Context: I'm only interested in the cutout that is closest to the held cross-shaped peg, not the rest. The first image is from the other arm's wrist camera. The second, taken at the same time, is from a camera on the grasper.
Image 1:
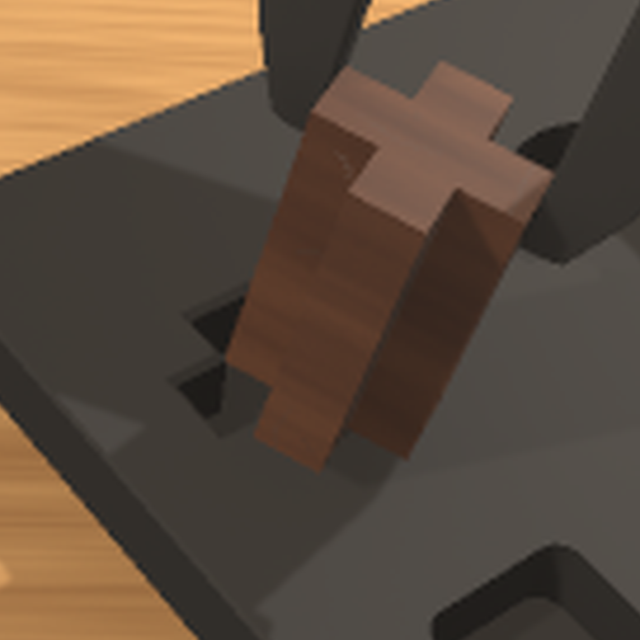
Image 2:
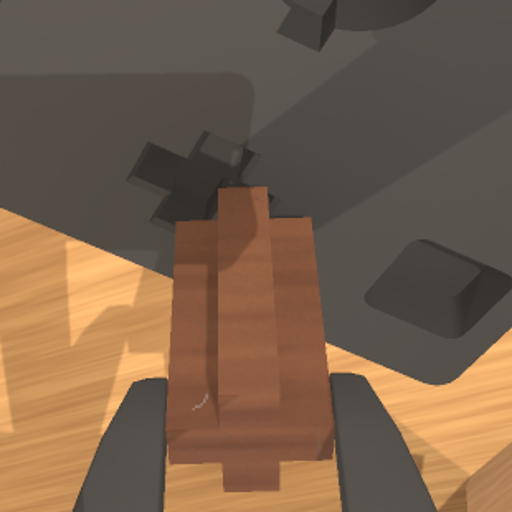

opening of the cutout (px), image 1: x=281, y=363
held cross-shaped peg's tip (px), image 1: x=330, y=386
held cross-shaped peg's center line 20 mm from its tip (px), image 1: x=380, y=268
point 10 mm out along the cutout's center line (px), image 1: x=290, y=303
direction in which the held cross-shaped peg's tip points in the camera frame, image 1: [-0.24, 0.62, 0.75]
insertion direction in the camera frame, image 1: [-0.11, 0.67, 0.73]
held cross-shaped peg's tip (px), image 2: x=244, y=236
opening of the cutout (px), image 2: x=203, y=190
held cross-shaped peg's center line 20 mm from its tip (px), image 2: x=247, y=334
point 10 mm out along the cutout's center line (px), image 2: x=193, y=233
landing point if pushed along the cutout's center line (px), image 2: x=247, y=213
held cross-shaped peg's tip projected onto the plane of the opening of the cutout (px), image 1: x=324, y=417

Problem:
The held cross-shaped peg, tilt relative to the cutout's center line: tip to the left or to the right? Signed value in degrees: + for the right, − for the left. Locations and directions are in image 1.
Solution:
-8

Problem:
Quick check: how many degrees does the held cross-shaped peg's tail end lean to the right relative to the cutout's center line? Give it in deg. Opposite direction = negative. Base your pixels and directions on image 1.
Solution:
8

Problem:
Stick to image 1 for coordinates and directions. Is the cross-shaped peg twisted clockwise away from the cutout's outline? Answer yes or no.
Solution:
No

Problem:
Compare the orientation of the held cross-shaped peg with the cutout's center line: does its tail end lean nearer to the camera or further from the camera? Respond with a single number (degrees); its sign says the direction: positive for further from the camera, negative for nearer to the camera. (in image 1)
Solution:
-2

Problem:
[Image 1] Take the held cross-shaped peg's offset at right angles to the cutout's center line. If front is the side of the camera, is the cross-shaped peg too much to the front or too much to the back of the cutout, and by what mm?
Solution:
Too much to the front, 7 mm.

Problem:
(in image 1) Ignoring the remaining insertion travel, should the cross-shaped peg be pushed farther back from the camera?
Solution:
Yes.

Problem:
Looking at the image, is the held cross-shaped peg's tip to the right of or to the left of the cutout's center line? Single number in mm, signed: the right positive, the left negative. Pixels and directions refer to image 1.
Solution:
6

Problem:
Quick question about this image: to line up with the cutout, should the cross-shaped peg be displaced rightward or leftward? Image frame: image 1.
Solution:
It should be displaced leftward.
